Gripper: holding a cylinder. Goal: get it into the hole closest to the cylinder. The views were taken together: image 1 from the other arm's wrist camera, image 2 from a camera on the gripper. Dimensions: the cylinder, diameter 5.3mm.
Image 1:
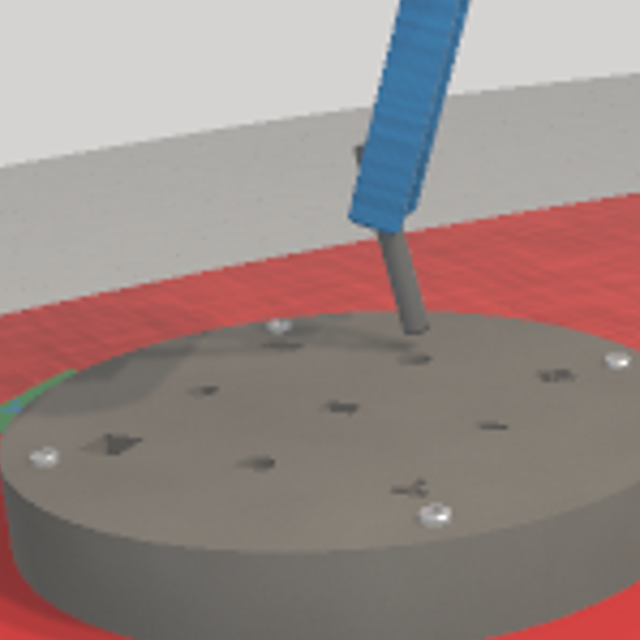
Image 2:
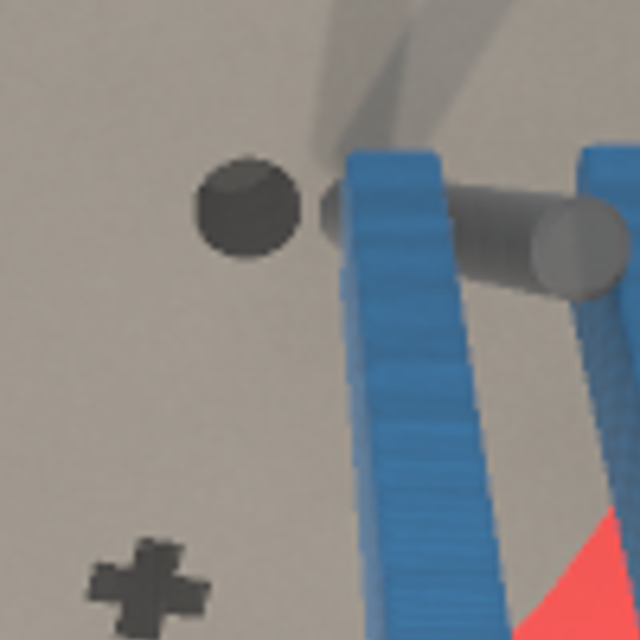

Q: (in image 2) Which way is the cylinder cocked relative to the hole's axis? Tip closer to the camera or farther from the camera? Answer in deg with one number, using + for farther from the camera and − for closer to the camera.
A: +12.0

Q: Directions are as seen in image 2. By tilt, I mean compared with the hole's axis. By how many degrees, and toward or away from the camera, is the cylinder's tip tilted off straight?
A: 12.0 degrees, away from the camera.

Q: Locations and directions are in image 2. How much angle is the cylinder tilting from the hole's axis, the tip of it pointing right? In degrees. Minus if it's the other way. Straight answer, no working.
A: -13.6

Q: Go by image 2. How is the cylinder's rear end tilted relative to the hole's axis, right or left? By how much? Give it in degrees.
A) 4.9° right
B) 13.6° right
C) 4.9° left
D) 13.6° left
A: B
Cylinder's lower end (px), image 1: (417, 333)
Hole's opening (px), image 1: (413, 359)
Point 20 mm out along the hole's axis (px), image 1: (408, 259)
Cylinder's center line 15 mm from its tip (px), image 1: (397, 259)
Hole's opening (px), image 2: (247, 208)
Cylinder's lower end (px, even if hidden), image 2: (356, 213)
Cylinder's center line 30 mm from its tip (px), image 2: (521, 240)
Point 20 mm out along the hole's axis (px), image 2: (277, 318)
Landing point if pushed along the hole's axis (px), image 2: (349, 198)
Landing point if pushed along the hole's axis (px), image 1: (418, 348)

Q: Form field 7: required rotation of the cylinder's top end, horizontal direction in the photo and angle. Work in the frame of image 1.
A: Right, 12.6°

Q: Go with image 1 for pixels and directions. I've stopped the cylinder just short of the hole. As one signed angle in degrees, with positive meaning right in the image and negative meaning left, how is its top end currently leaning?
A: -12.6°

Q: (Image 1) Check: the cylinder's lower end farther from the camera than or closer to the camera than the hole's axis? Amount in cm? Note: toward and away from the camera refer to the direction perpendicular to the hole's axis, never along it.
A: Farther, 0.67 cm

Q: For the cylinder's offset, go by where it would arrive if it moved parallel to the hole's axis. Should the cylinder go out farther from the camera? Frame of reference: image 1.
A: No
